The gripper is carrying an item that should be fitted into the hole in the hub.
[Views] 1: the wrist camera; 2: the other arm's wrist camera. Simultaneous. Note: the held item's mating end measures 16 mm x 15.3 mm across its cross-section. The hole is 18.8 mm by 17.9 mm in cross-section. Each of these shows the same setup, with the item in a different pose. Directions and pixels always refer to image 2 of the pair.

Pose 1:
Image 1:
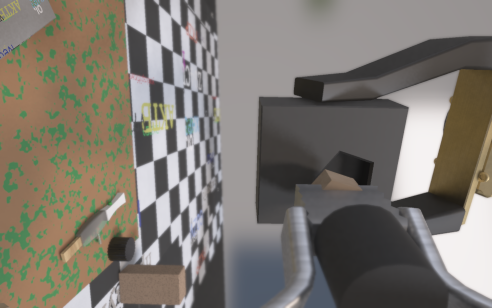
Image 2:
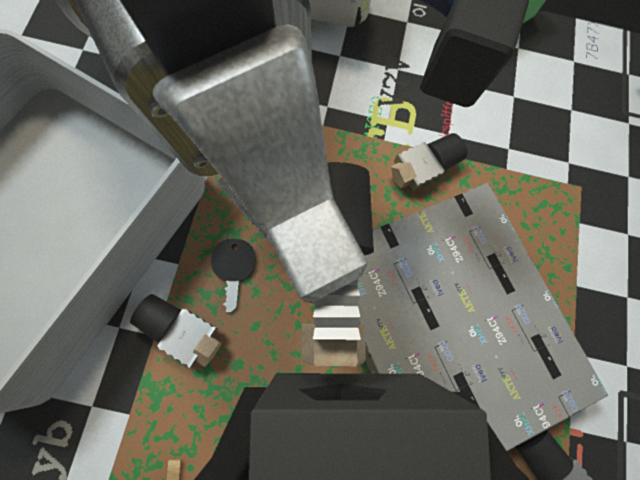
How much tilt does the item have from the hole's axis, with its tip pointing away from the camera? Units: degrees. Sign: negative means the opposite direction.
-1
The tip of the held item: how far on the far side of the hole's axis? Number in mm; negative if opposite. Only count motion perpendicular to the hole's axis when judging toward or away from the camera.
7
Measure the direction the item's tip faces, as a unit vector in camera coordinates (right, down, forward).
[-0.01, 0.98, -0.19]

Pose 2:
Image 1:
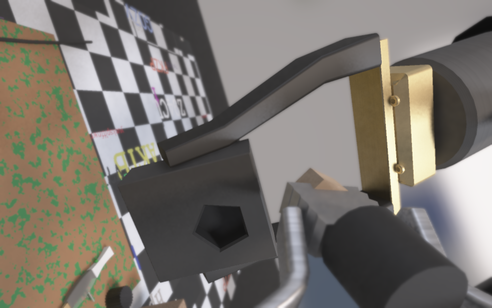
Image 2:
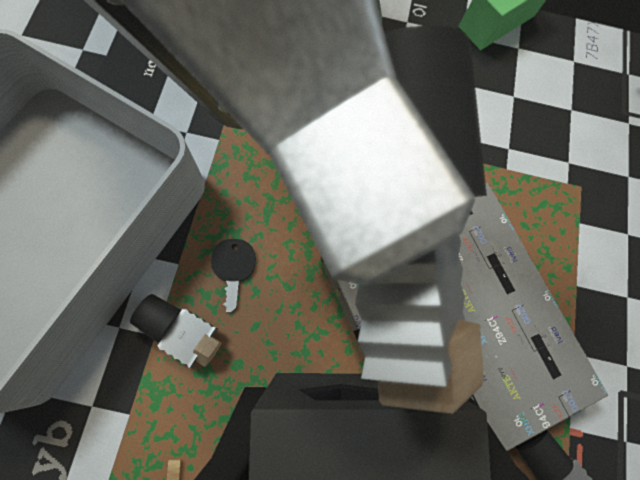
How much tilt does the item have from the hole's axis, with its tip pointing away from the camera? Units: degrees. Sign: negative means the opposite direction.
14
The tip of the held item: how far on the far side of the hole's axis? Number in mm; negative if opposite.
-32
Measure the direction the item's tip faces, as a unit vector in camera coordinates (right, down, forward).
[0.09, 0.99, 0.06]

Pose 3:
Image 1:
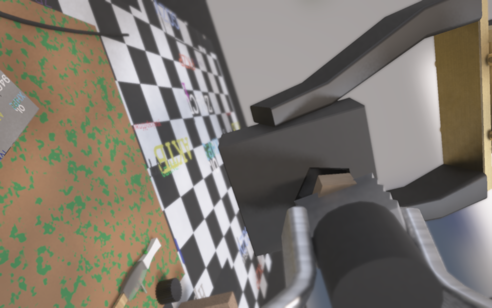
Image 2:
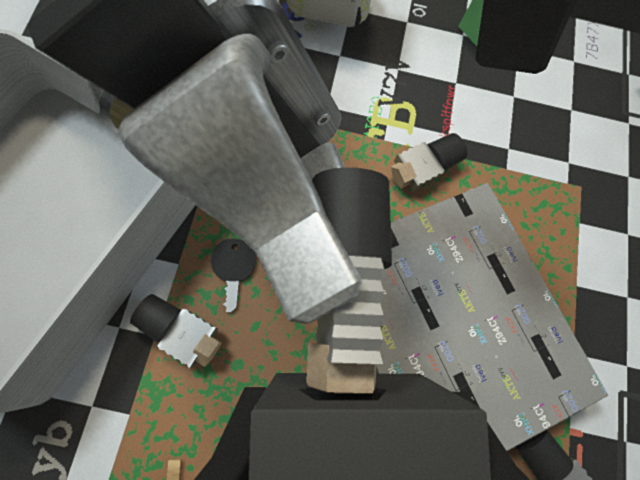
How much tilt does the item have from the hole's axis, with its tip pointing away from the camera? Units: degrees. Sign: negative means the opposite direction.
-3
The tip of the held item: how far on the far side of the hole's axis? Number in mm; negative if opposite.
-2
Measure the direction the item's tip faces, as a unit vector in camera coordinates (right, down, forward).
[-0.04, 0.97, -0.22]

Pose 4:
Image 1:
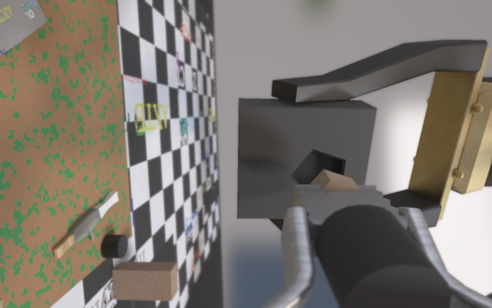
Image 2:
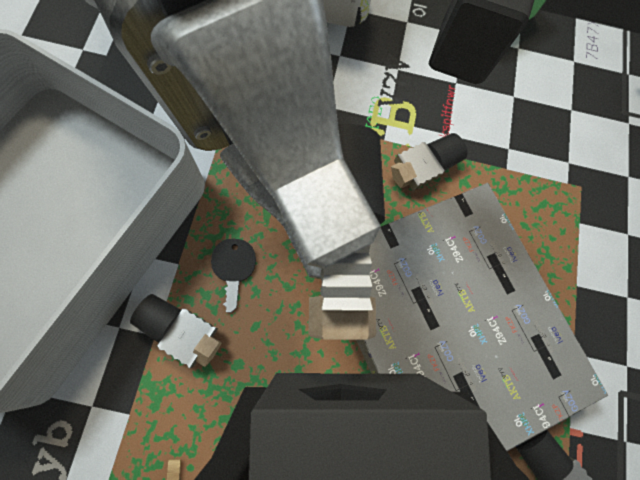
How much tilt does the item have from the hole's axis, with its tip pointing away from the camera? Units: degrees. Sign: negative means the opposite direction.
0
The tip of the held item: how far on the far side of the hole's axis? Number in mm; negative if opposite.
0
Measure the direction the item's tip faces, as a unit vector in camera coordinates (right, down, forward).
[0.00, 0.98, -0.17]

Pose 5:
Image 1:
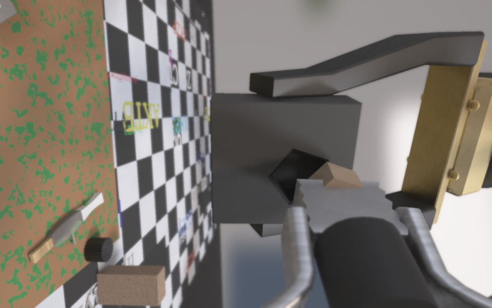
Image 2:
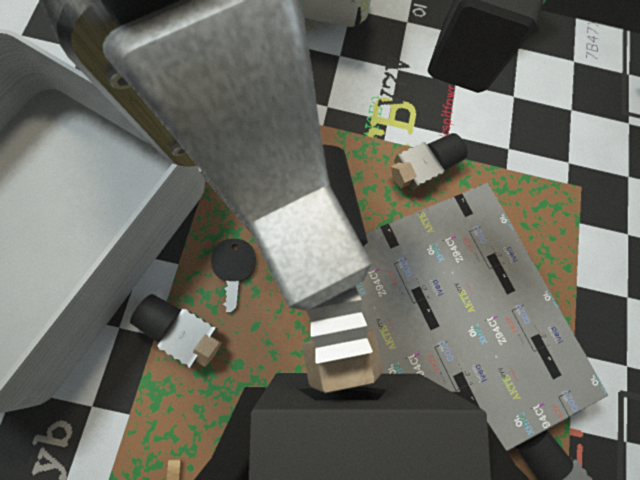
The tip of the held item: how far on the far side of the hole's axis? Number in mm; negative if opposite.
-9
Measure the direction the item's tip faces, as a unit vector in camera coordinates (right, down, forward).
[0.19, 0.97, -0.17]

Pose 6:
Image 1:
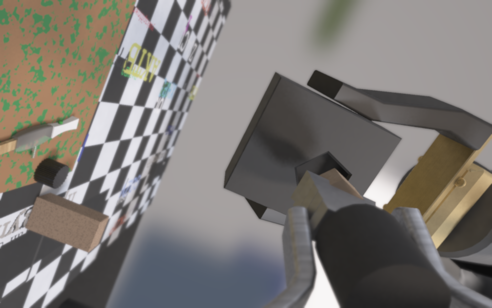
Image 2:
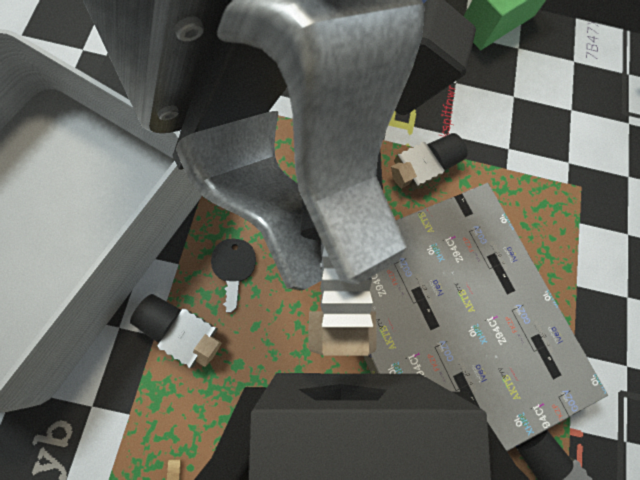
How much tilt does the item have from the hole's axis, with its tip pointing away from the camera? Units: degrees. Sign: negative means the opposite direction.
0
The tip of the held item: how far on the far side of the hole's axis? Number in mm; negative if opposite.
0
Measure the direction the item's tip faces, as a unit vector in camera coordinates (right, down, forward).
[0.00, 0.99, -0.17]
